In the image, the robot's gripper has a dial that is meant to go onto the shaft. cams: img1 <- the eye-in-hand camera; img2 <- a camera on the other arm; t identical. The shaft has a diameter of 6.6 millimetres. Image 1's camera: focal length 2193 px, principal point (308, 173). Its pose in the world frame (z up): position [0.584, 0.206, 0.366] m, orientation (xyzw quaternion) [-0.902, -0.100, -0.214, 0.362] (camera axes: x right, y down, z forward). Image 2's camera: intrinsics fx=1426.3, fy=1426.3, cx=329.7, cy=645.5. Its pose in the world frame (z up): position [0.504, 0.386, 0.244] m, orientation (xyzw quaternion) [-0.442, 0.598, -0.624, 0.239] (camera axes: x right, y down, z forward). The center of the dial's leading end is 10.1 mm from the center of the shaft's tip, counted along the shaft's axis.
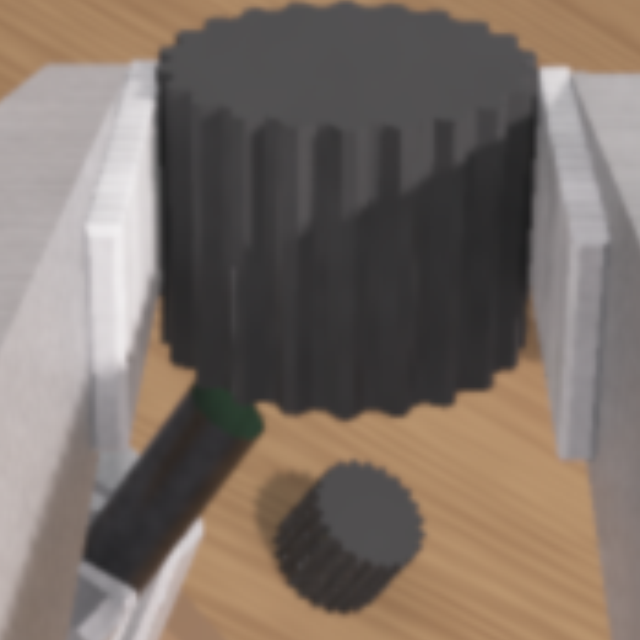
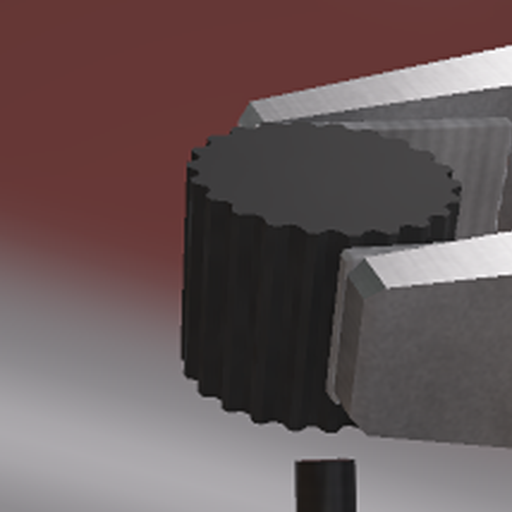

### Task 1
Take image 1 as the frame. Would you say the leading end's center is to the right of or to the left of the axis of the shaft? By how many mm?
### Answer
right, 3.5 mm

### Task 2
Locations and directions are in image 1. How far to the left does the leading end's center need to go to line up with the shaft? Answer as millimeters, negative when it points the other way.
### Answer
+3.5

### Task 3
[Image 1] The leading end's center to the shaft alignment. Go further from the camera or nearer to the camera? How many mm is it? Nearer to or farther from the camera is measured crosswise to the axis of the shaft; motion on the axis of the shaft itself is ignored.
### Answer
nearer, 1.5 mm

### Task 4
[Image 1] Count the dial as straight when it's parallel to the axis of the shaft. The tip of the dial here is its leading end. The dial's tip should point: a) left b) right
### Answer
a

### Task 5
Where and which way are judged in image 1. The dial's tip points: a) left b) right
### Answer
b
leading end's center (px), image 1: (342, 331)
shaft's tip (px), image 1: (227, 407)
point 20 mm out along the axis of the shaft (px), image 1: (374, 209)
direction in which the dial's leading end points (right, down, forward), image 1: [-0.01, 0.92, 0.38]
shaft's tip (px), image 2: (324, 460)
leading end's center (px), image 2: (306, 364)
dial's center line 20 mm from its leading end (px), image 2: (324, 184)
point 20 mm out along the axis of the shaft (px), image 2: (319, 265)
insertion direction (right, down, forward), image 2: [0.03, 0.99, 0.16]
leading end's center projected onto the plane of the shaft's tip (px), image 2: (309, 459)
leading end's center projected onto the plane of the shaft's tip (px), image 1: (270, 427)

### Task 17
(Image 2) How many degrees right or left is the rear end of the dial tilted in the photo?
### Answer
7° right.

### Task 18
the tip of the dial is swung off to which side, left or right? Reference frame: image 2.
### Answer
left
